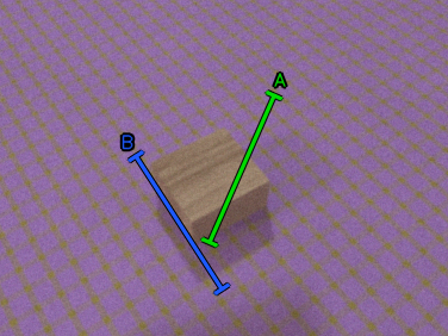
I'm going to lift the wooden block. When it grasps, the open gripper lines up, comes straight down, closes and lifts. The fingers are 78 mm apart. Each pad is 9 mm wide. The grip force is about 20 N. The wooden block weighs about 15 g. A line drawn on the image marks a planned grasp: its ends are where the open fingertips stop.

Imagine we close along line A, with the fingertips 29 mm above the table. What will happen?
The fingers miss it, and close on air.
